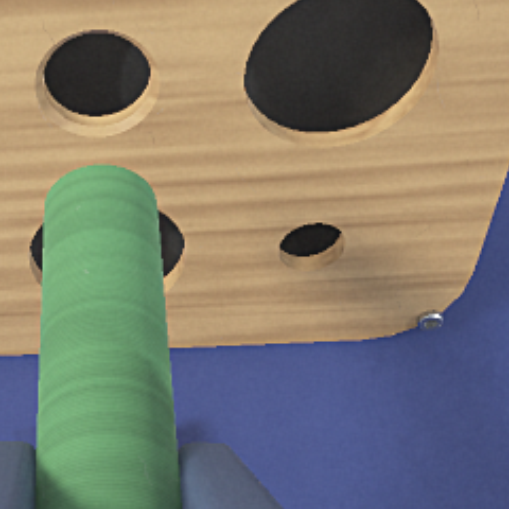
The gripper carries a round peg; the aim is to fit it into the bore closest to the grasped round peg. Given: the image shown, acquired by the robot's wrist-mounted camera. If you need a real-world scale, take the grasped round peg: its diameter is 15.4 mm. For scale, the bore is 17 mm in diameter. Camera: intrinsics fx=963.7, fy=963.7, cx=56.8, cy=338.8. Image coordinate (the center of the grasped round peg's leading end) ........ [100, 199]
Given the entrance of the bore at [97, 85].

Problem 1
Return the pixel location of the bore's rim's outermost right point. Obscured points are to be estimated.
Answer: [152, 83]
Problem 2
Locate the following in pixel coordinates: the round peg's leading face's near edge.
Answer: [99, 166]
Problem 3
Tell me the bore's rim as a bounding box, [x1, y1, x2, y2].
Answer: [42, 36, 151, 130]
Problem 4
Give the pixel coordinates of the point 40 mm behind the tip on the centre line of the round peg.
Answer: [106, 438]
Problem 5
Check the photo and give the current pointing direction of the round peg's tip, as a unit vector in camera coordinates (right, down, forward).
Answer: [0.01, -0.76, 0.65]
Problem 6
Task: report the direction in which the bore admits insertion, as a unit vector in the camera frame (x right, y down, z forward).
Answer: [0.01, -0.75, 0.66]
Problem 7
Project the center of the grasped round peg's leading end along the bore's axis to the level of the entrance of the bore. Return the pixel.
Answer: [97, 92]
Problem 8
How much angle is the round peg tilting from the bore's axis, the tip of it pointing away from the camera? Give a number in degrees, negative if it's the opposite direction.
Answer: -1
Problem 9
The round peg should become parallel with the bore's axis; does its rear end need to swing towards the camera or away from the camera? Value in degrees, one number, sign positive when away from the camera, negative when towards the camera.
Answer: -1
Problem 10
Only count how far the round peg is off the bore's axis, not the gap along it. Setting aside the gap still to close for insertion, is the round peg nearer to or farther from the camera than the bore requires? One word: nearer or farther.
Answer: farther
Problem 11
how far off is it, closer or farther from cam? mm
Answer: farther, 1.2 mm
